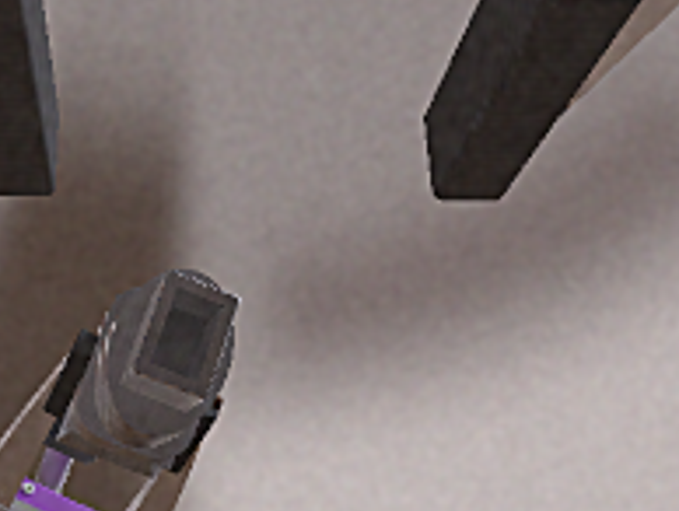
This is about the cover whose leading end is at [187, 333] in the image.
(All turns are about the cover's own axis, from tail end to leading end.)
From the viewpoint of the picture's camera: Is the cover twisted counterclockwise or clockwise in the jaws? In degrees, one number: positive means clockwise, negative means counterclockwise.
-4.4
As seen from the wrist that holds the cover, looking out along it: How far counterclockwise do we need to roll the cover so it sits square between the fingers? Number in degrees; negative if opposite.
4.4
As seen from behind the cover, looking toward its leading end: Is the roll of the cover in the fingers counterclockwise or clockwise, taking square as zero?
clockwise
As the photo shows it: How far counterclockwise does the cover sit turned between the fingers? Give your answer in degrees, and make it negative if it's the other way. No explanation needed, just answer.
4.4
